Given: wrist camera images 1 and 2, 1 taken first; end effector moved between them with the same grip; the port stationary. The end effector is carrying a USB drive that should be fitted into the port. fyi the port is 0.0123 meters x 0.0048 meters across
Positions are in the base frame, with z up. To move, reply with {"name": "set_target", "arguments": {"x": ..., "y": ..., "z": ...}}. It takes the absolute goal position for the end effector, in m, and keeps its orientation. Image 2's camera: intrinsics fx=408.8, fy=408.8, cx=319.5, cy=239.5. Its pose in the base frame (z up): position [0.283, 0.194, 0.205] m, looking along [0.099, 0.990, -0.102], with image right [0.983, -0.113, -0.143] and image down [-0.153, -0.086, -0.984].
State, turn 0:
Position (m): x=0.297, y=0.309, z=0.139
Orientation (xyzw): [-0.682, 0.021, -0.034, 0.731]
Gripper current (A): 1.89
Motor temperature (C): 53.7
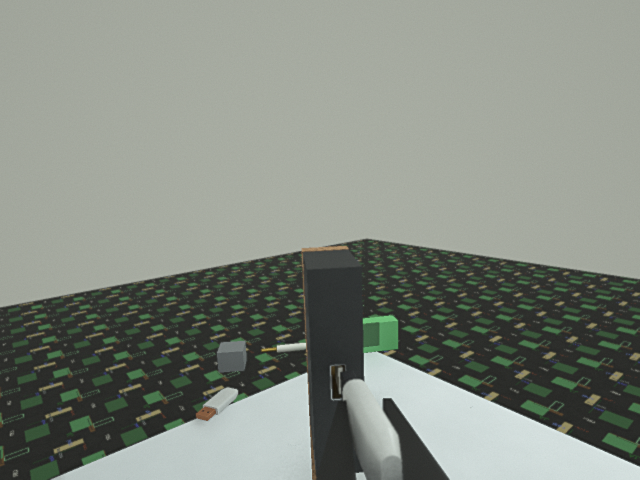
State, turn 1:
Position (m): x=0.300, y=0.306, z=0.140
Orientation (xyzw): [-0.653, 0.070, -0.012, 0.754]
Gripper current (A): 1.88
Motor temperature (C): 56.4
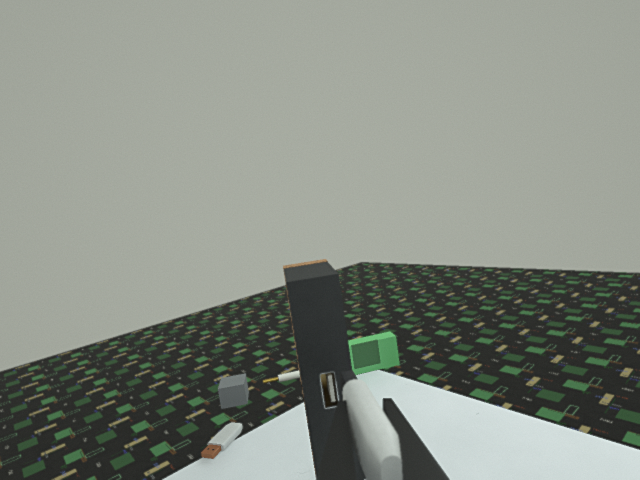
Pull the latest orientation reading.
[-0.653, 0.070, -0.012, 0.754]
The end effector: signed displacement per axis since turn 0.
x=0.003, y=-0.003, z=0.001
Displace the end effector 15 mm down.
{"name": "set_target", "arguments": {"x": 0.300, "y": 0.306, "z": 0.125}}
